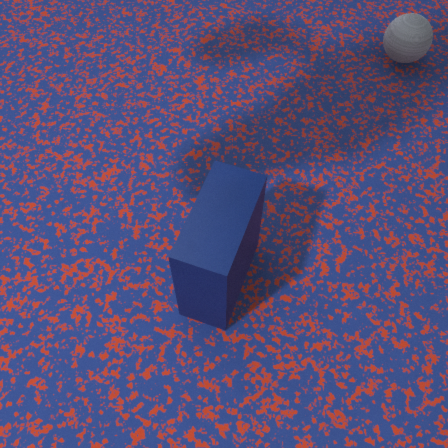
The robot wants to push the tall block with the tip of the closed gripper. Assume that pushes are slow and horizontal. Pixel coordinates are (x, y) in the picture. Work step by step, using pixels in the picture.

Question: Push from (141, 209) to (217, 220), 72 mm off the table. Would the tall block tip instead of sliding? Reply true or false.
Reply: Center of mass: (220, 249)
The push is 72 mm up, and the edge of the base is 17 mm past the center of mass.
Tipping takes table friction over about 0.2, and most tables have more.
Answer: true
